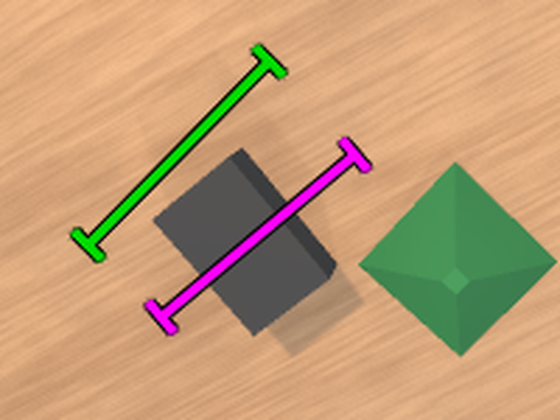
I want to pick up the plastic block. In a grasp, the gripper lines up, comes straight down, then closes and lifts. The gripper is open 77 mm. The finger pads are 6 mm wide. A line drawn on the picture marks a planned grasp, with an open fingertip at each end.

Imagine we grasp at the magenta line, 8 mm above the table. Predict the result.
It's held firmly, and lifts cleanly.
